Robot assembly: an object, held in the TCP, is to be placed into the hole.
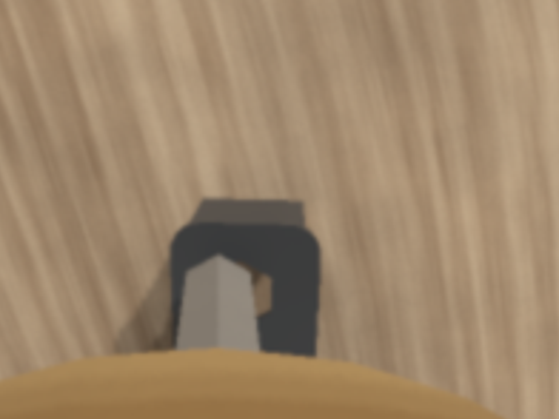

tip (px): (218, 289)
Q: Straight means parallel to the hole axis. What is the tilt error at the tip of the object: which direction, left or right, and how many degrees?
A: Left, 5°
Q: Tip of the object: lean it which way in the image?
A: Right
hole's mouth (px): (239, 294)
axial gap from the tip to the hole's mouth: 1.11 cm
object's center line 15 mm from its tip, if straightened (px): (210, 314)
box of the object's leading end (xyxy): [186, 256, 250, 320]
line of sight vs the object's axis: 19°
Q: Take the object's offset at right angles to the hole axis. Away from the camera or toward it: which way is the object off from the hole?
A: toward
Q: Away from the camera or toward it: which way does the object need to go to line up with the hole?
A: away
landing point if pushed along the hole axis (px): (222, 273)
